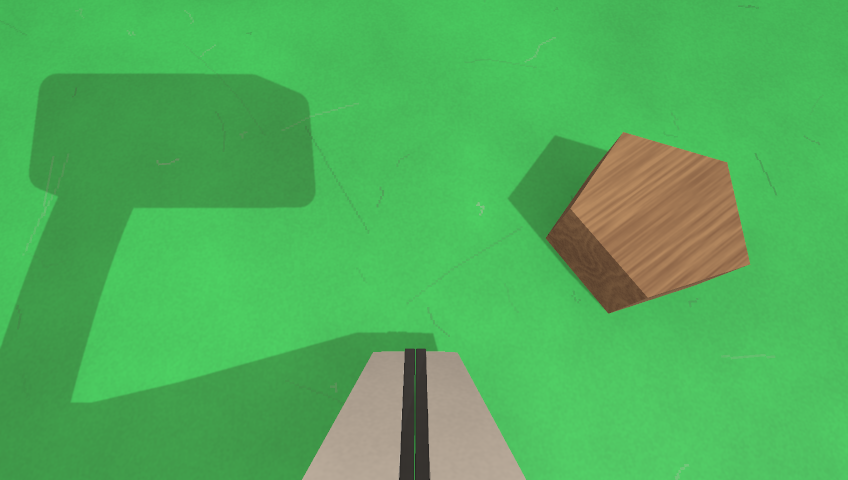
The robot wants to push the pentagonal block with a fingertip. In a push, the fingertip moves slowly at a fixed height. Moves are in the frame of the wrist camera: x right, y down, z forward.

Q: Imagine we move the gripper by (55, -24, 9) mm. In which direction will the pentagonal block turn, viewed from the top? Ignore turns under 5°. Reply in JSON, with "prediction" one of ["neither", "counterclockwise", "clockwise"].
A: {"prediction": "counterclockwise"}
